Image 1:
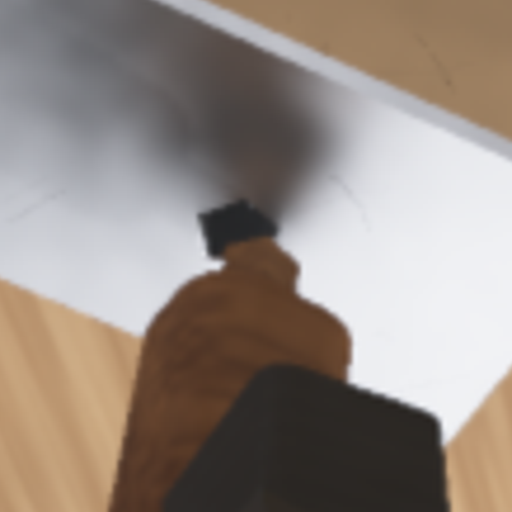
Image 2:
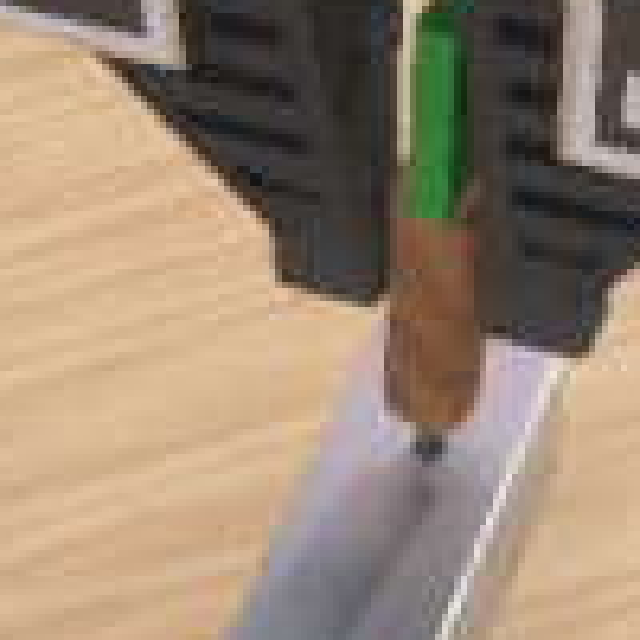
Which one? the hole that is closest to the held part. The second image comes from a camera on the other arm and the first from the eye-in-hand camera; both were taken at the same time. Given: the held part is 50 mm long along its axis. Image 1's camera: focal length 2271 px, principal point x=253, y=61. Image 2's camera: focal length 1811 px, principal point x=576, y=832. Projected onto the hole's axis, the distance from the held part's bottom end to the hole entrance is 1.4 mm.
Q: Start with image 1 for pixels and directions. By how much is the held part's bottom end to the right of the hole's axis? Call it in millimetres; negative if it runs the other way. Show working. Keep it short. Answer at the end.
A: Tip at x=260, y=262, hole at x=236, y=234
Gap along the axis ≈ 1.4 mm
Pushed straight in, it lands at x=262, y=242
Its miss has a component of 26.6 px right
Scale that way ≈ 21.17 px/mm
Offset = 26.6 / 21.17 = 1.3 mm
So: 1.3

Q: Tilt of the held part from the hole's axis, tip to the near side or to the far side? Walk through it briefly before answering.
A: If it were straight, the held part would be seen about 42° from end-on
It's seen about 47° from end-on
Its tail end leans 47 - 42 = 5° to the far side, so its tip points to the near side
So: near side

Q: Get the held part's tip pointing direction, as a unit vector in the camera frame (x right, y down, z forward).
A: [0.12, -0.66, 0.74]

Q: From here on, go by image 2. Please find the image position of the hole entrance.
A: x=429, y=446

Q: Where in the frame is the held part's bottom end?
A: x=430, y=426

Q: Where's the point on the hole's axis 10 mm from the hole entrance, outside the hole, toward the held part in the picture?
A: x=424, y=375

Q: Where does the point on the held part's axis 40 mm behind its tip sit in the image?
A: x=451, y=101

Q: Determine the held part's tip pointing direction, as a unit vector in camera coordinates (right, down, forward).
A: [-0.11, 0.44, 0.89]

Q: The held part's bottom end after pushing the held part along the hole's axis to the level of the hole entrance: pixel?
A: x=431, y=436
